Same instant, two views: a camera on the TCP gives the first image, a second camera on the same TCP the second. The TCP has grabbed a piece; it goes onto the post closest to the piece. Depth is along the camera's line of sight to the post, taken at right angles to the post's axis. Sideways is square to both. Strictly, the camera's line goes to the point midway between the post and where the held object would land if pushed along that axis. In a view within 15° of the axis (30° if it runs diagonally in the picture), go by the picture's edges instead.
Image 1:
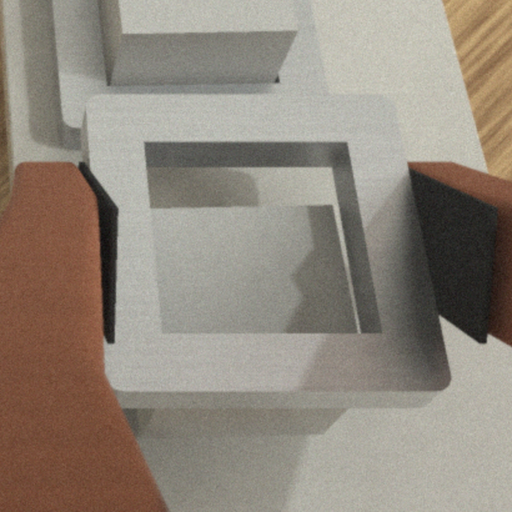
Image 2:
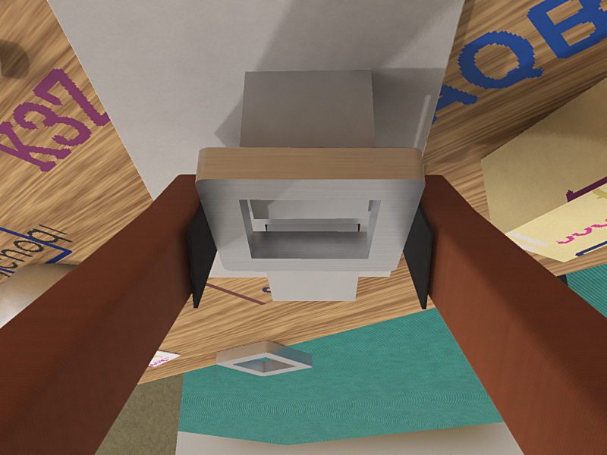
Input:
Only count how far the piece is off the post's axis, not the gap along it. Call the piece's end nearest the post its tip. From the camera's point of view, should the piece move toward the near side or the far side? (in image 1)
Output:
Toward the near side.
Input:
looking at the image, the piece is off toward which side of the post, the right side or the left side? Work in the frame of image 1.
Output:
the left side
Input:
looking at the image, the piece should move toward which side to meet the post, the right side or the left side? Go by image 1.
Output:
the right side
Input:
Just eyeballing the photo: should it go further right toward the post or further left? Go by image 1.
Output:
It should go further right.
